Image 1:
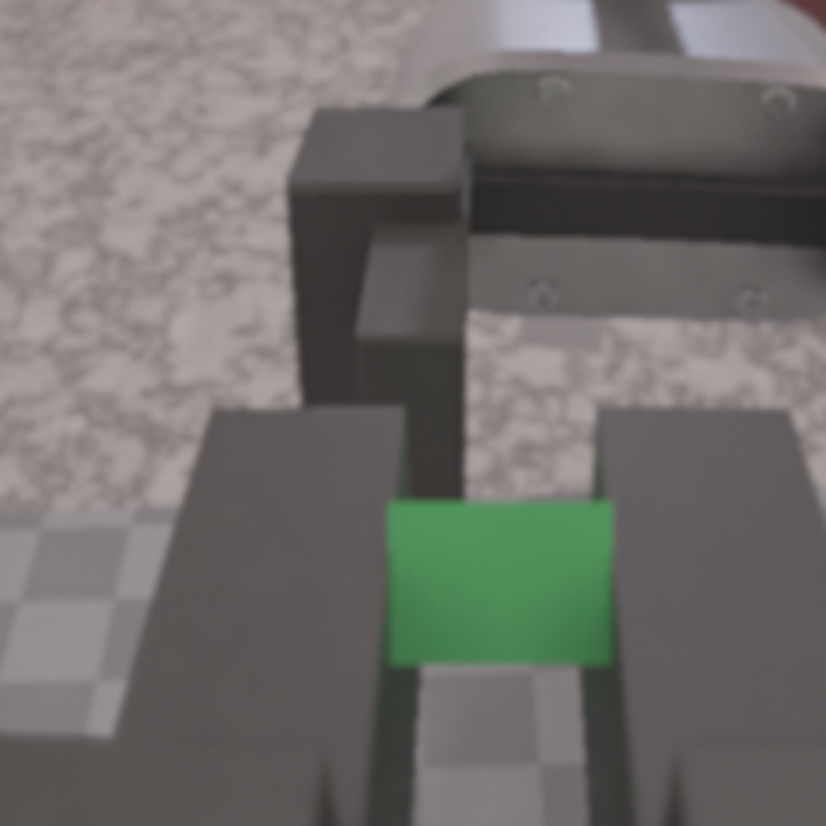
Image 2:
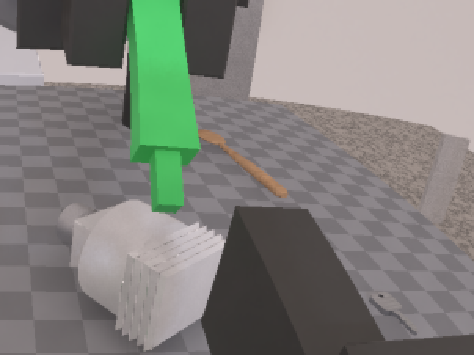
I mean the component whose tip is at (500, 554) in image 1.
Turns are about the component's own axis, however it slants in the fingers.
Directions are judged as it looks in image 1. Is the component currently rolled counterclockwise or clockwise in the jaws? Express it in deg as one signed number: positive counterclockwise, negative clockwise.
0.0
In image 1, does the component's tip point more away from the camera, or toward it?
Away
